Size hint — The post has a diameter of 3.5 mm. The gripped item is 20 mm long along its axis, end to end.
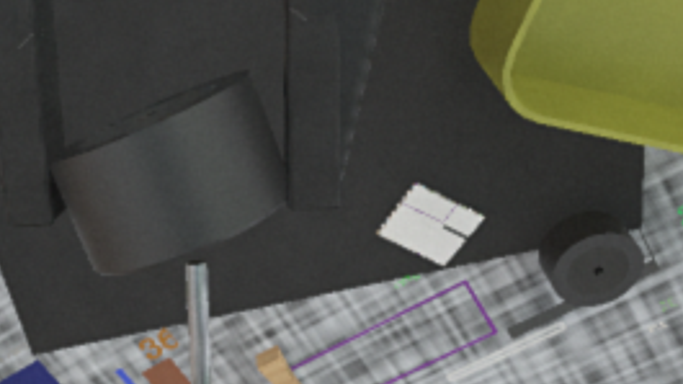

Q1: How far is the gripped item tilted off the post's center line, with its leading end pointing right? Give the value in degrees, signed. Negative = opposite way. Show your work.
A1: Leading end at [191, 231]
10 mm back along its center line: [169, 174]
If it were straight, that would be at [189, 169]
The difference has a component of 20.3 px left
At about 6.3 px/mm, that's 20.3 / 6.3 = 3.2 mm
Its rear end leans asin(3.2 / 10) = 19° that way, so its leading end points right
=> 19
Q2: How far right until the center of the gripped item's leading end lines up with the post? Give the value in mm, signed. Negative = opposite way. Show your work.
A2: Leading end at [191, 231], post at [195, 262]
Gap along the axis ≈ 5.4 mm
Pushed straight on, it lands at [193, 263]
Its miss has a component of 2.6 px left
Scale that way ≈ 6.13 px/mm
Offset = 2.6 / 6.13 = 0.4 mm
=> 0.4
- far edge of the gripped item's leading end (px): [190, 210]
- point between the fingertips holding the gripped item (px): [171, 208]
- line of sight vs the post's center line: 77°
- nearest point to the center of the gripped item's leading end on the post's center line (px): [194, 230]
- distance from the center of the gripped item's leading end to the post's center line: 0.5 mm
